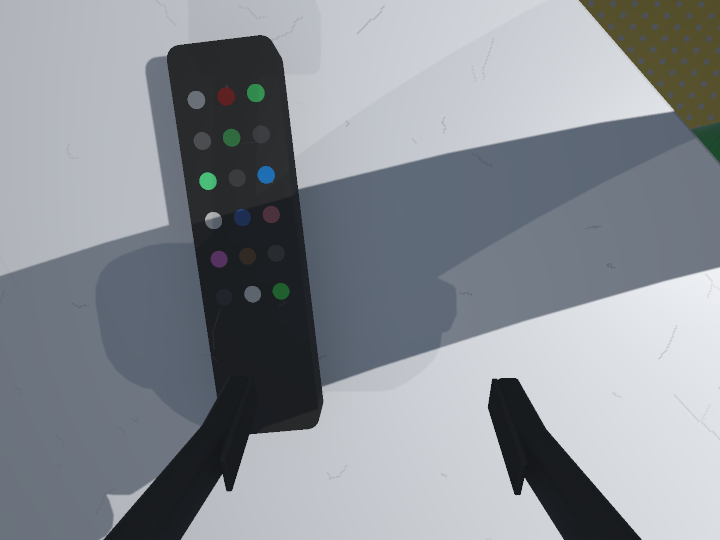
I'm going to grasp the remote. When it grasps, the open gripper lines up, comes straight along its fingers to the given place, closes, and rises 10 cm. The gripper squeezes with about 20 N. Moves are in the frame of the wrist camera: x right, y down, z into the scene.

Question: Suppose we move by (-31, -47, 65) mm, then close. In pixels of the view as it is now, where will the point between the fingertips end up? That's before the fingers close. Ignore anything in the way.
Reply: (297, 243)

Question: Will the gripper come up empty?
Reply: Yes.
